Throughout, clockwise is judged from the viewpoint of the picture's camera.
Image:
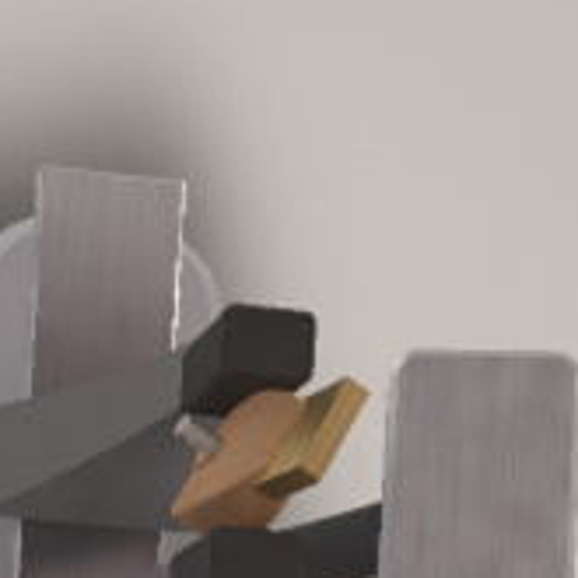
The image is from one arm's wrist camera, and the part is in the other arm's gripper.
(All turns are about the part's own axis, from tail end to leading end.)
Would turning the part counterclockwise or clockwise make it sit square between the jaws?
Counterclockwise
